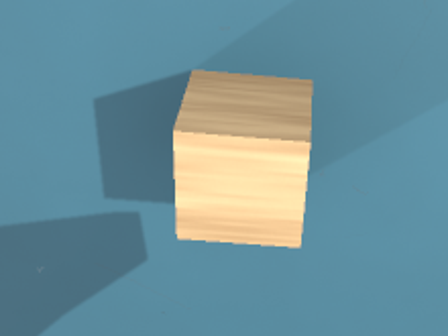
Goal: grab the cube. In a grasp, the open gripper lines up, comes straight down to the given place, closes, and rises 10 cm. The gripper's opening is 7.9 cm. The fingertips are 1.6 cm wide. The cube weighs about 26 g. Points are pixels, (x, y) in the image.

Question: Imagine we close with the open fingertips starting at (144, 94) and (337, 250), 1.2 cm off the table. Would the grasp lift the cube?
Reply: Yes
